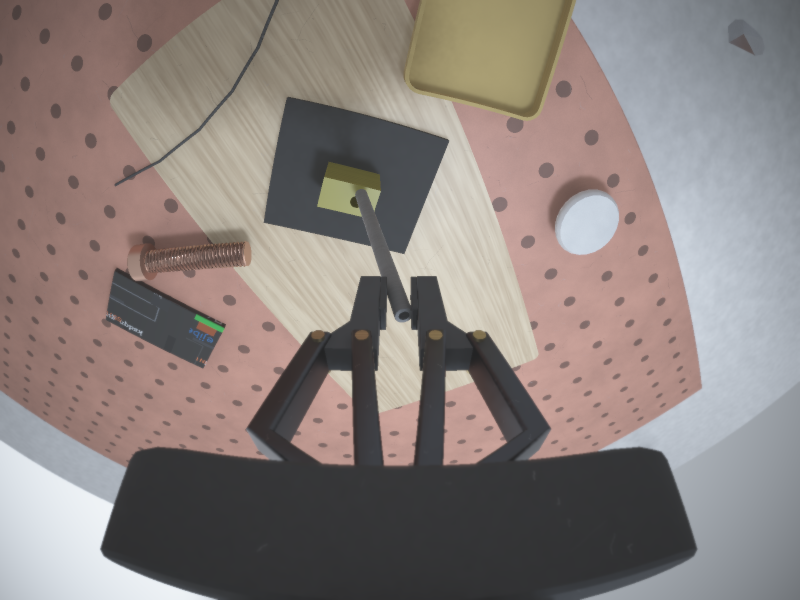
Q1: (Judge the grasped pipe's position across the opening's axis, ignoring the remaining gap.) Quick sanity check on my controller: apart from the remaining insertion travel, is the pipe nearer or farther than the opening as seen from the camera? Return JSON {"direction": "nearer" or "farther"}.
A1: {"direction": "nearer"}
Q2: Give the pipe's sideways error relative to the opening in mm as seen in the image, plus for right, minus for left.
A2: +3 mm
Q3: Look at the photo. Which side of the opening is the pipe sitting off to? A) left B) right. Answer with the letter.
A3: B
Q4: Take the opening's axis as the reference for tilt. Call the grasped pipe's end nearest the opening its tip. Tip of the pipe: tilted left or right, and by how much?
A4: Left by 9°
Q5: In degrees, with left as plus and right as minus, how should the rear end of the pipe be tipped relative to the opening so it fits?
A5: +9°
